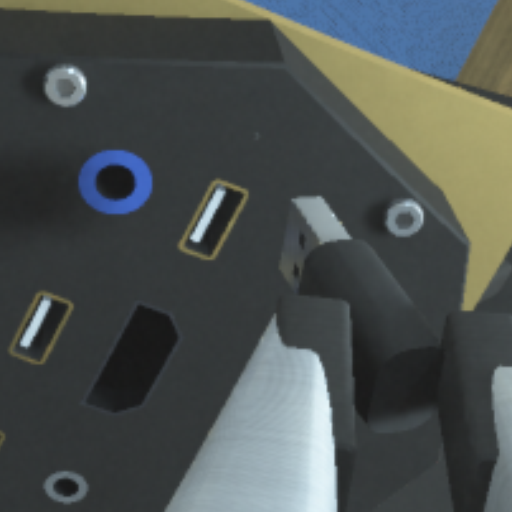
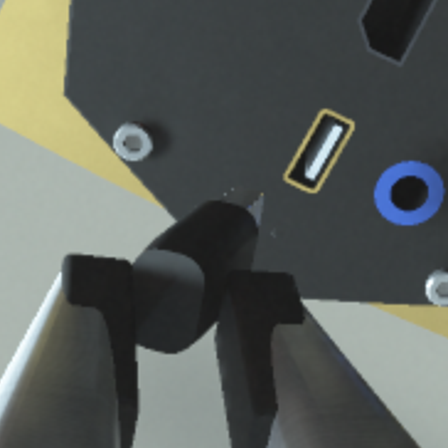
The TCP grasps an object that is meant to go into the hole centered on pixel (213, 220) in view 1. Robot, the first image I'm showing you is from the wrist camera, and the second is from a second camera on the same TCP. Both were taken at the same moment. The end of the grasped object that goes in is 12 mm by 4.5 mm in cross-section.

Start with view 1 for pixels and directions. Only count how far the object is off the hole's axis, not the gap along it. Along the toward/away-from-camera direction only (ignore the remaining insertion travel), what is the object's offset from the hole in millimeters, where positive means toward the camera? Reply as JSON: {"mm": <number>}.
{"mm": 4.3}

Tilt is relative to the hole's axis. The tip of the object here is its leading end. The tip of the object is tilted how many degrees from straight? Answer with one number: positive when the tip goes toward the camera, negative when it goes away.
+8°

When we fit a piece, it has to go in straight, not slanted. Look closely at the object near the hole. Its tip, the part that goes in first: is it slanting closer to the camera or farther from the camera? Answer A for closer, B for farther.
A

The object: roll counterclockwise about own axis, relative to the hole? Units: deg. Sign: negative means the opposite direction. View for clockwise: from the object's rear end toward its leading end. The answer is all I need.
+19

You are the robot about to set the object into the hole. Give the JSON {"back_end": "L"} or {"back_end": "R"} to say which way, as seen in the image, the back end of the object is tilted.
{"back_end": "R"}

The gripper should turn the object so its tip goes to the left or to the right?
So the tip goes to the right.

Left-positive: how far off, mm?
-11.7 mm

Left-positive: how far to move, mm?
11.7 mm
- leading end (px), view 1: (299, 232)
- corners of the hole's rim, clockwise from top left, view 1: (216, 182), (245, 193), (210, 257), (182, 246)
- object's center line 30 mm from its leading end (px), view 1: (387, 362)
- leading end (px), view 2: (243, 226)
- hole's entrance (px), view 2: (319, 151)
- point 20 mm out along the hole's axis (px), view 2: (320, 196)
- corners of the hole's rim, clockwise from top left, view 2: (324, 112), (351, 125), (313, 190), (286, 177)
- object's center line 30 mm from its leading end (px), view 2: (178, 288)
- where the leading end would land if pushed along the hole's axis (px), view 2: (248, 188)
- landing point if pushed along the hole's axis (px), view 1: (284, 180)

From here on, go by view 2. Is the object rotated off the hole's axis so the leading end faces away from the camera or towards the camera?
away

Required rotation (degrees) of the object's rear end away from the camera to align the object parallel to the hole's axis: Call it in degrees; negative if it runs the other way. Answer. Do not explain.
+6

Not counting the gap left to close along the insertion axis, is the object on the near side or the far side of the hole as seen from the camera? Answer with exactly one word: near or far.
far

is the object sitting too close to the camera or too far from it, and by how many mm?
too far from the camera, 6.5 mm
